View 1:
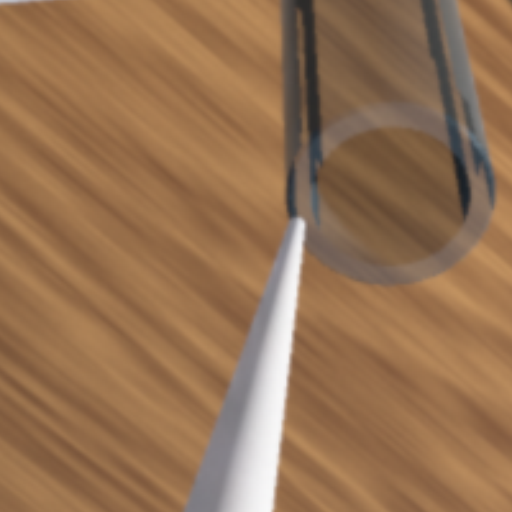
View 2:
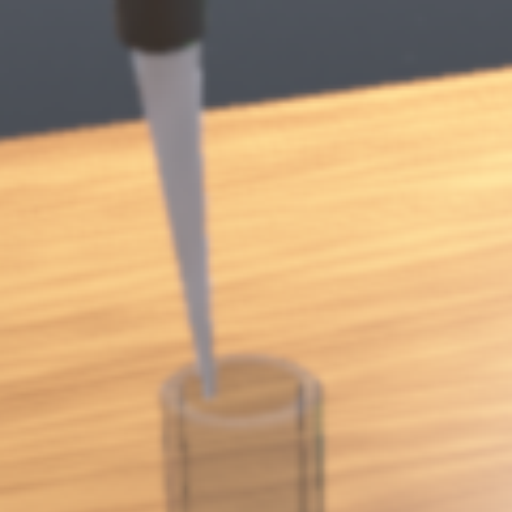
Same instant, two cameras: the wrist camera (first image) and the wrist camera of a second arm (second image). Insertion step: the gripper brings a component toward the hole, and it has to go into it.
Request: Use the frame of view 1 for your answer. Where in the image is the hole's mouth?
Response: (390, 197)
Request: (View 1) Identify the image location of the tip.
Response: (296, 224)
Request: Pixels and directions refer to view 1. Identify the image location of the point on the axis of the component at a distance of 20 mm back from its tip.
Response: (266, 352)
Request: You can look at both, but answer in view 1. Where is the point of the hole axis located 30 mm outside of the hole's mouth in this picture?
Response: (414, 394)
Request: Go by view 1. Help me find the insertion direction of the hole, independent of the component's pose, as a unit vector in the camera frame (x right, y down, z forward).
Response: [0.00, -0.34, 0.94]
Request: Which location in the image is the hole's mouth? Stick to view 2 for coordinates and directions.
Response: (240, 388)
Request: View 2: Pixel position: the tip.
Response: (210, 395)
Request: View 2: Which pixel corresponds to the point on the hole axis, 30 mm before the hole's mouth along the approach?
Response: (232, 161)
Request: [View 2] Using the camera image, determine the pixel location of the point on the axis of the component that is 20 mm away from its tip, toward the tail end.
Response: (191, 253)
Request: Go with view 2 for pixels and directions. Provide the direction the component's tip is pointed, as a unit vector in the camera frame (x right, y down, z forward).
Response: [0.12, 0.85, 0.52]
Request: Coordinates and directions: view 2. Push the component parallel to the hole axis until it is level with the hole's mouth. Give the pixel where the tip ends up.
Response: (211, 421)
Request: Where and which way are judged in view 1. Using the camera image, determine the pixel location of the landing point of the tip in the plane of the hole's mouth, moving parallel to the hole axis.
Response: (296, 204)
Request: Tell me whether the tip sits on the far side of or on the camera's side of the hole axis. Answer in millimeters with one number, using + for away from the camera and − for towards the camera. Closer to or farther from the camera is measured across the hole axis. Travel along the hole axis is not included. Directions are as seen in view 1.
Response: 0.0
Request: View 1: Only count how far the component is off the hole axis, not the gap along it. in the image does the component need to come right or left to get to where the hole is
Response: right
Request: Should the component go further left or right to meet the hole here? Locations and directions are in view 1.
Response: right
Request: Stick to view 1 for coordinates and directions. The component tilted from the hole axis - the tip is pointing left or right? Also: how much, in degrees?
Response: 8° right
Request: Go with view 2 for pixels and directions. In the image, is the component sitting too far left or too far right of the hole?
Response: Left
